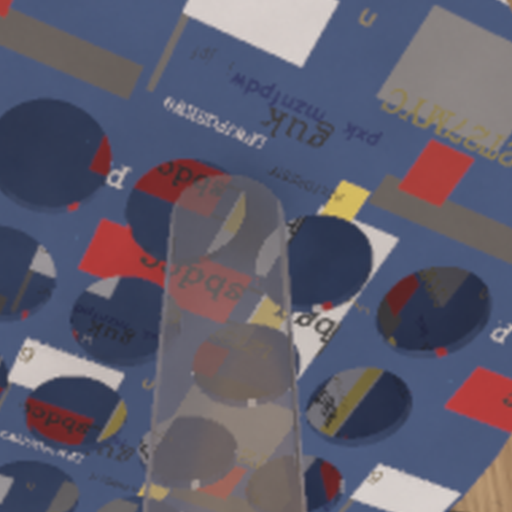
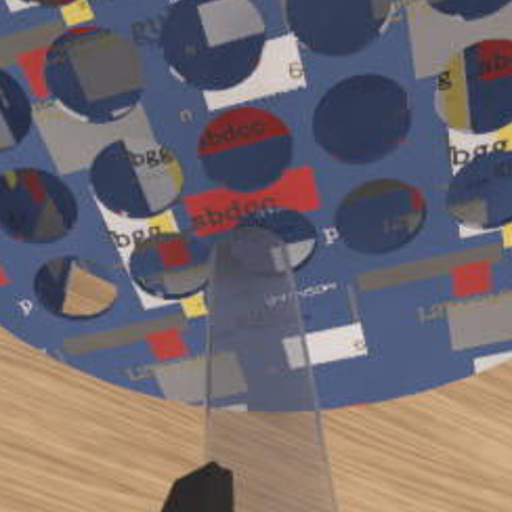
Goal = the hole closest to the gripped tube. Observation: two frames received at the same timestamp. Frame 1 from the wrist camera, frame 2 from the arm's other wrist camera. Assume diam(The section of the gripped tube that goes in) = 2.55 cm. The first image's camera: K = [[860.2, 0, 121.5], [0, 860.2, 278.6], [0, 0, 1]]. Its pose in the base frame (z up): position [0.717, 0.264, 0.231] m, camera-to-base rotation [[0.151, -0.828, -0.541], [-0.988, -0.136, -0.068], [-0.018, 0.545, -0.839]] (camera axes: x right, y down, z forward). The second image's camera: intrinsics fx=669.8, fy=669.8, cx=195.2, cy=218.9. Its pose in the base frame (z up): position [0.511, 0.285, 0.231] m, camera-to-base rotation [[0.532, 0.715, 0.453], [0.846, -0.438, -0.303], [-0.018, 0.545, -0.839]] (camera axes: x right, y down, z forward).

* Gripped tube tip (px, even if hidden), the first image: (227, 219)
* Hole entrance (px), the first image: (186, 214)
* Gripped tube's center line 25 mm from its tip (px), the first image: (226, 291)
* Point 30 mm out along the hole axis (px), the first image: (192, 286)
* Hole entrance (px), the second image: (272, 243)
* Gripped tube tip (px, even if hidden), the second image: (249, 261)
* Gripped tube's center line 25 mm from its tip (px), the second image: (252, 303)
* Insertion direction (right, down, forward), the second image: [0.02, -0.54, 0.84]
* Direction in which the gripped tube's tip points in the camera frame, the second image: [0.04, -0.41, 0.91]
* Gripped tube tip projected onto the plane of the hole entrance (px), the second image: (249, 257)
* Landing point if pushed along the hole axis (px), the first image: (226, 215)
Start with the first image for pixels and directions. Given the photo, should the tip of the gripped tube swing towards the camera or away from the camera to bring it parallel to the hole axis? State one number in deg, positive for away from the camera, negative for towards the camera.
6
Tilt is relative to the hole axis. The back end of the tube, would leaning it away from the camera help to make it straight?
No
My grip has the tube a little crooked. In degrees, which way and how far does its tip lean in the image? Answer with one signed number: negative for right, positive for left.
-6°
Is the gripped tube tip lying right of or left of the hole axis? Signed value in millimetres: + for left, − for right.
-9.1
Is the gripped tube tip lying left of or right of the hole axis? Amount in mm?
9.1 mm right
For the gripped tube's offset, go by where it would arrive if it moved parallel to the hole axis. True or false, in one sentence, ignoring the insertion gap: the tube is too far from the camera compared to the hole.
True, it is too far from the camera.
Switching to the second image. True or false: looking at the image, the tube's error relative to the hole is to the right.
False
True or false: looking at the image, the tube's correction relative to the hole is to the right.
True
